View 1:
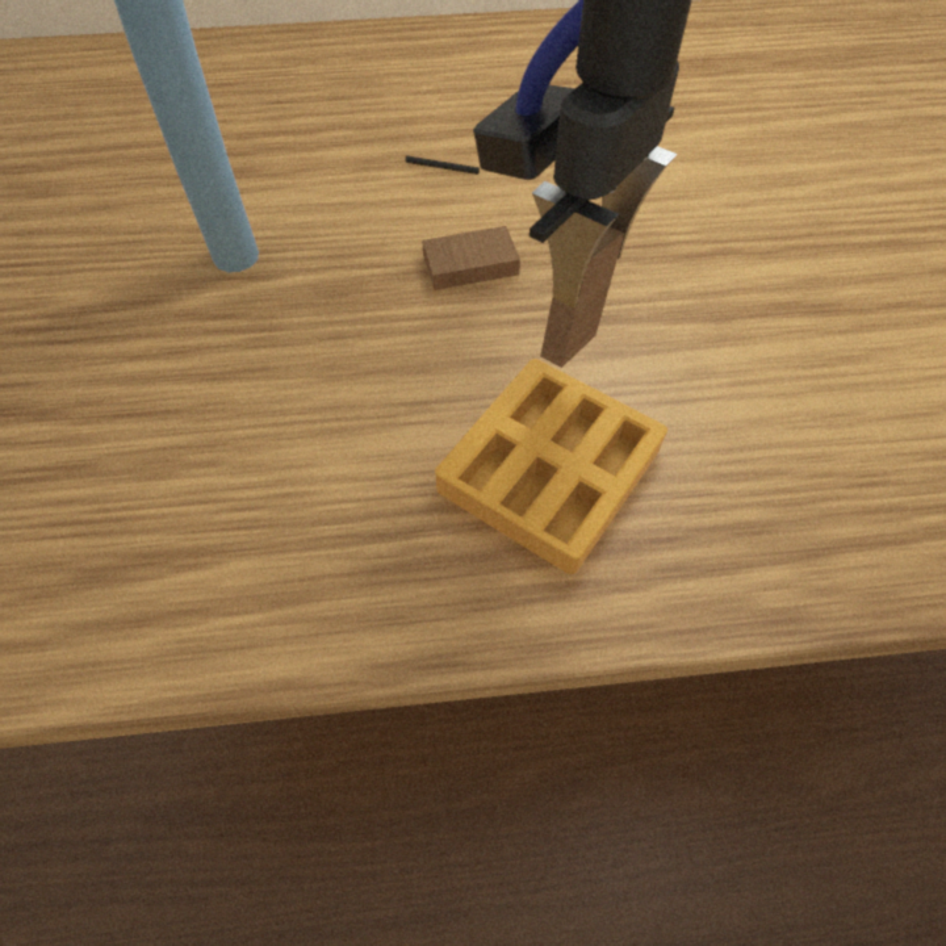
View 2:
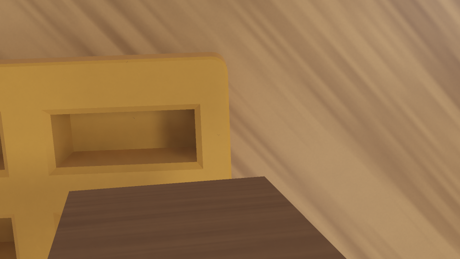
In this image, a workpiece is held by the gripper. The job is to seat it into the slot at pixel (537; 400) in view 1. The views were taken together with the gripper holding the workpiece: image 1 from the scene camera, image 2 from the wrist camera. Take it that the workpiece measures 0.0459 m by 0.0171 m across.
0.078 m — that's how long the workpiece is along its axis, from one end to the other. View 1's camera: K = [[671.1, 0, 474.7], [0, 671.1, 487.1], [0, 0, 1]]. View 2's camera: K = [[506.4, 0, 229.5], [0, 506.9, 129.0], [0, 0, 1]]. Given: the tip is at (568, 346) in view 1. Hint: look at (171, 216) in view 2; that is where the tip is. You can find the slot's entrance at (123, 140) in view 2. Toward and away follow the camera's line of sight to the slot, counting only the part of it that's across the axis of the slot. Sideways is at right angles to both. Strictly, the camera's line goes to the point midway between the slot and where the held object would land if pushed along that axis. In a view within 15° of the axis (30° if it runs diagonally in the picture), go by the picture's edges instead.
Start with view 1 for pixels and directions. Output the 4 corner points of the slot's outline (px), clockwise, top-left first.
(544, 375), (564, 385), (530, 427), (509, 415)

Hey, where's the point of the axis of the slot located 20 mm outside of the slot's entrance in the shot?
(539, 382)

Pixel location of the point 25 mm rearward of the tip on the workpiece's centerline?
(575, 316)

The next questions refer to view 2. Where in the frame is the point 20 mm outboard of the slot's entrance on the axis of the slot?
(111, 156)

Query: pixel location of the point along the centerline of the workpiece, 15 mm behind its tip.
(178, 241)

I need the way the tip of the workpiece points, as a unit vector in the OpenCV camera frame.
[-0.21, -0.19, 0.96]

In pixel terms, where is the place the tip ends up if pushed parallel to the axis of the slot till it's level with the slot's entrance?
(183, 164)

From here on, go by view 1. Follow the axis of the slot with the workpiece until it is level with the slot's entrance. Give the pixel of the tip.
(561, 389)

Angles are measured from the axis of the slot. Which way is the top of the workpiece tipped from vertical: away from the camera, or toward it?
away

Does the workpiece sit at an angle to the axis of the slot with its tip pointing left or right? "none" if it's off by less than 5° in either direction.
none

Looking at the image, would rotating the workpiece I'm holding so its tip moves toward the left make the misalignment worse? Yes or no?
Yes

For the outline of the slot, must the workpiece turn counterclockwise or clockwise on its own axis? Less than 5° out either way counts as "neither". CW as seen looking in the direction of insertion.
neither

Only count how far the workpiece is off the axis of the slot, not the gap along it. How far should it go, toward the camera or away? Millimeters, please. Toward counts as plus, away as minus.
+13.1 mm

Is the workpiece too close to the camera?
No.

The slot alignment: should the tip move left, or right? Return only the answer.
Left

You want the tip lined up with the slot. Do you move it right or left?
Left
